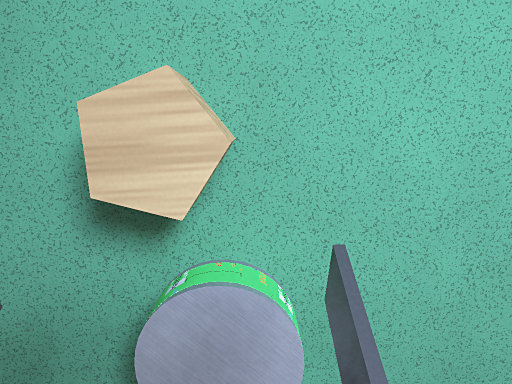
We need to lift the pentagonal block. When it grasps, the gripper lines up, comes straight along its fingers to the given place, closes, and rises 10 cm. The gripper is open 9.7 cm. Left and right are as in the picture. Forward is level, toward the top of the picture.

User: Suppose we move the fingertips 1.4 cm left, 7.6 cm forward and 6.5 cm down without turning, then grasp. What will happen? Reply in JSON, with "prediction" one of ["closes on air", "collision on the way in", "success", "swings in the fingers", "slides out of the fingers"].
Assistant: {"prediction": "slides out of the fingers"}

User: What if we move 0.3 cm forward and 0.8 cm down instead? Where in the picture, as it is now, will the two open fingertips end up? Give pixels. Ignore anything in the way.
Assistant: (5, 259) and (322, 252)

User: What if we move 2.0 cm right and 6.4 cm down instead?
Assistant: (130, 220) and (341, 216)

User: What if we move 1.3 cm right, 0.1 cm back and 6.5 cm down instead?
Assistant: (116, 221) and (327, 217)
